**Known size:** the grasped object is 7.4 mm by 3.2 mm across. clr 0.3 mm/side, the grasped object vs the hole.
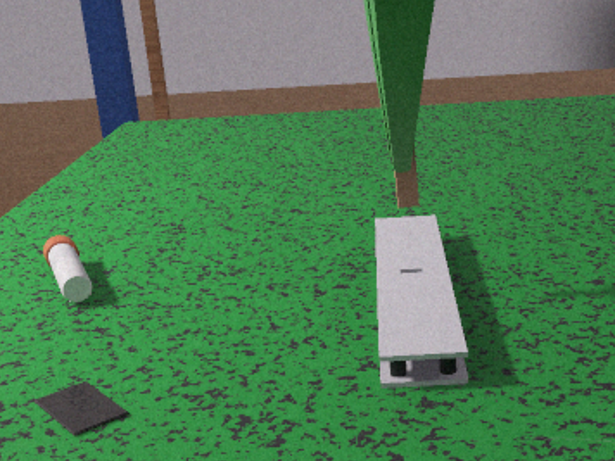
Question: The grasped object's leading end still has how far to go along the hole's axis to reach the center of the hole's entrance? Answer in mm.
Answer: 24.5 mm
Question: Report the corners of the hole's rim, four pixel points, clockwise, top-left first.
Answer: [400, 269], [421, 268], [422, 272], [400, 273]
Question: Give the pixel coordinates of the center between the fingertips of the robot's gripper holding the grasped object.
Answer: [400, 167]
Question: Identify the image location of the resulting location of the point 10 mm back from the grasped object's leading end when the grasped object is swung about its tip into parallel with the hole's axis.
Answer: [407, 178]
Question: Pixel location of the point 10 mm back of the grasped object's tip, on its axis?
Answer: [406, 178]
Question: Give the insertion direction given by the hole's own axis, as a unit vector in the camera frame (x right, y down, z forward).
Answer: [0.06, 0.93, 0.35]
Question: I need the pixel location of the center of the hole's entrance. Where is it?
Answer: [411, 270]
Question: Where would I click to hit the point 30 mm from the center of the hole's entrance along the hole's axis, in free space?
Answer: [407, 191]
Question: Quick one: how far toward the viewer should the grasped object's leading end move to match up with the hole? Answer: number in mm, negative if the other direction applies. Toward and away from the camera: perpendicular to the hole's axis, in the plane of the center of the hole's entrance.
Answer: 0.0
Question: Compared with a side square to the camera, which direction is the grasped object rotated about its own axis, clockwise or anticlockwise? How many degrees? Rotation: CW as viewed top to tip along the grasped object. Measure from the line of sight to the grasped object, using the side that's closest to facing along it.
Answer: Hard to tell from this view: probably between 19 deg clockwise and 20 deg anticlockwise. I'd look again from closer, or from another side.
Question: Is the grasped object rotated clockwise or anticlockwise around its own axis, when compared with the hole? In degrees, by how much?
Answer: Unclear from this view: somewhere between 4 deg clockwise and 35 deg anticlockwise. I'd look again from closer, or from another side.
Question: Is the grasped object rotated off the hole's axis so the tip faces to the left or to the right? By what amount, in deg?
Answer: 2 deg right
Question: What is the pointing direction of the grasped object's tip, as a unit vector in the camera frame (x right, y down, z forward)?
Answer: [0.09, 0.95, 0.29]
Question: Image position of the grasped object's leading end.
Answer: [408, 206]
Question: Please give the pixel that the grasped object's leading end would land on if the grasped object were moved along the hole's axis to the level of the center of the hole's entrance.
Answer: [411, 270]
